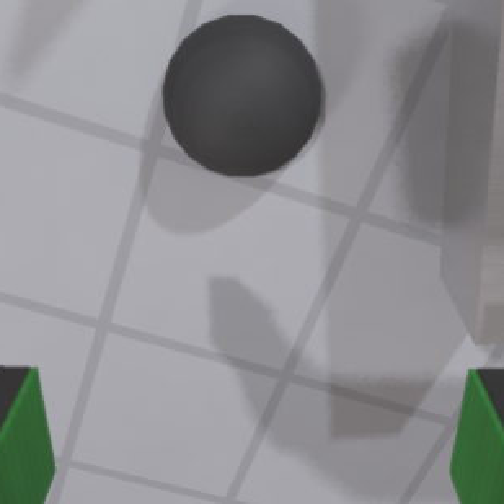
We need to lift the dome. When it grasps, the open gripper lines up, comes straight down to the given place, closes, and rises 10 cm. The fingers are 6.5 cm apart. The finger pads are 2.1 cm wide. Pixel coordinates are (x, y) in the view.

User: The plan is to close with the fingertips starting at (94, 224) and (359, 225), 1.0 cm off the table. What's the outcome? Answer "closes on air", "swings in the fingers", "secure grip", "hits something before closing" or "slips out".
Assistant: closes on air
